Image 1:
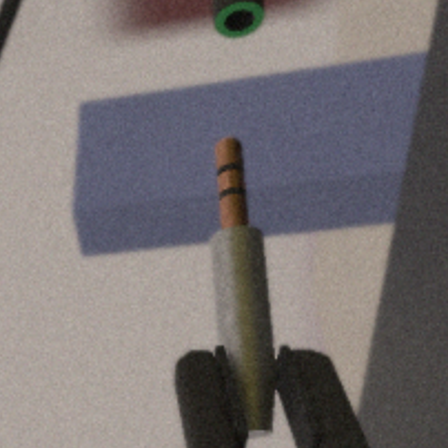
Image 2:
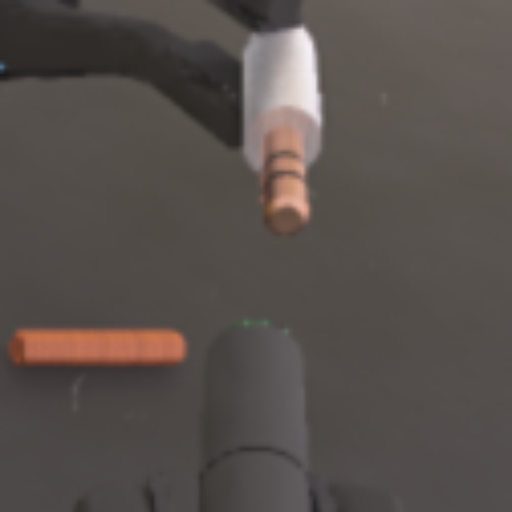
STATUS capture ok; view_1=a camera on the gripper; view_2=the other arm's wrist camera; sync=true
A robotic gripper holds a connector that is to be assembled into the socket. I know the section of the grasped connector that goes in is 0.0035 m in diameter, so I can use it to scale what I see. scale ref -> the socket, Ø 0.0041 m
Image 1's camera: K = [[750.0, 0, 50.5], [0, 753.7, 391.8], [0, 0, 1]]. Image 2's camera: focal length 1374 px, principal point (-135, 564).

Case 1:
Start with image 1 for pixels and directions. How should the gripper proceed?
Move the connector 2.9 mm right and 1.6 mm towards the camera. Then push it straight in.
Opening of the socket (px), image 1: (239, 20)
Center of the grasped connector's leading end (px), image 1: (228, 142)
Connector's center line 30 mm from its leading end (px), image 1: (246, 357)
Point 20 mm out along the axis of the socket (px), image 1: (251, 149)
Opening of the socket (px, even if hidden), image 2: (252, 360)
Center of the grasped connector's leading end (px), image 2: (286, 219)
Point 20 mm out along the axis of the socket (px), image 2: (251, 226)
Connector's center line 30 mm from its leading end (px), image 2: (278, 68)
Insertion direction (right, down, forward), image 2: [-0.20, 0.67, -0.72]
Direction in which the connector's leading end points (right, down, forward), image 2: [-0.20, 0.67, -0.72]
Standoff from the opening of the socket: 17.4 mm
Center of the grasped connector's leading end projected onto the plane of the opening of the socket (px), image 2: (291, 337)
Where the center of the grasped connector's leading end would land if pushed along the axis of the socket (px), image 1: (218, 33)
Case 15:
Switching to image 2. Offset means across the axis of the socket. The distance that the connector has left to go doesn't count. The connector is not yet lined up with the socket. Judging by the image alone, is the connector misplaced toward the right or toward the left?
Toward the right
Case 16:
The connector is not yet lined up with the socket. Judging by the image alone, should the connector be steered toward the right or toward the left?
Toward the left
